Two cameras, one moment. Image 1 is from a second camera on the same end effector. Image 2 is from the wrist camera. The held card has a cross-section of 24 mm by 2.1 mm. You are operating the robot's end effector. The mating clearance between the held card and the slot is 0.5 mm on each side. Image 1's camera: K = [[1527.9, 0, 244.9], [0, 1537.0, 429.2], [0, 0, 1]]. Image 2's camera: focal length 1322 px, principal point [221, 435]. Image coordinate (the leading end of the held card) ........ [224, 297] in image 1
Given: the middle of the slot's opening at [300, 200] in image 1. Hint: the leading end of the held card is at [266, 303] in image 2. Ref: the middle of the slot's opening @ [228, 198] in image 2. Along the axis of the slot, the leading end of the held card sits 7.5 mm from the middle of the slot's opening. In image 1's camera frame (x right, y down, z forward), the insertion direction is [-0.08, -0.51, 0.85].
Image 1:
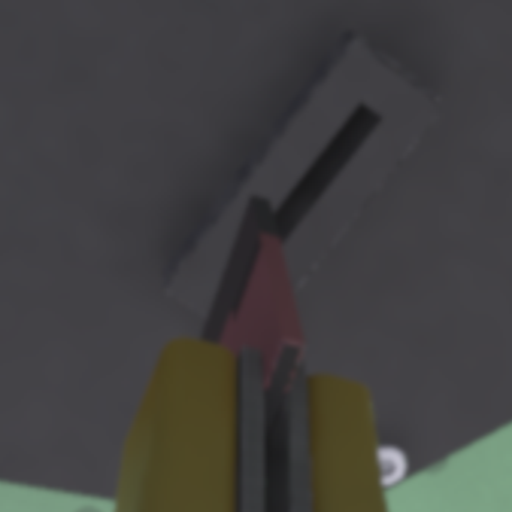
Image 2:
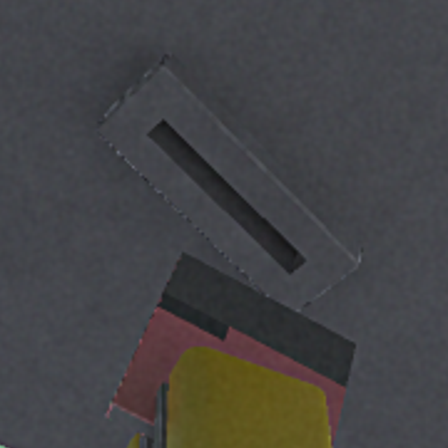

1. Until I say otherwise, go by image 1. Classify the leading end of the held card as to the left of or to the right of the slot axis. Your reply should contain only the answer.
left

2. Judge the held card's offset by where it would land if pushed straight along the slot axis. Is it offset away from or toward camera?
Away

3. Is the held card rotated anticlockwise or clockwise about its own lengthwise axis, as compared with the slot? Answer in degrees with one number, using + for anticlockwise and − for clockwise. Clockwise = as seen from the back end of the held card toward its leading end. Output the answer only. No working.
18

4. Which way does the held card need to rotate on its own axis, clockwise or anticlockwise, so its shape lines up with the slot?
clockwise
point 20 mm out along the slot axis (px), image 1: [321, 280]
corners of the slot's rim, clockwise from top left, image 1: [360, 101], [383, 117], [243, 294], [220, 280]
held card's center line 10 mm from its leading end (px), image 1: [231, 341]
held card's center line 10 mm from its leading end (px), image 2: [251, 347]
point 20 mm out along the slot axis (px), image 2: [191, 281]
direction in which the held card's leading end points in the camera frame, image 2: [0.20, -0.60, 0.78]
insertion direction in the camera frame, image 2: [0.21, -0.60, 0.77]
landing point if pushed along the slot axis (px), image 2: [277, 272]
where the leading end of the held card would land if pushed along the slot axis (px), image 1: [219, 267]

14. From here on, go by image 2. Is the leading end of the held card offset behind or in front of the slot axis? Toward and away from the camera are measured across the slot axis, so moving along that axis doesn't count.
behind
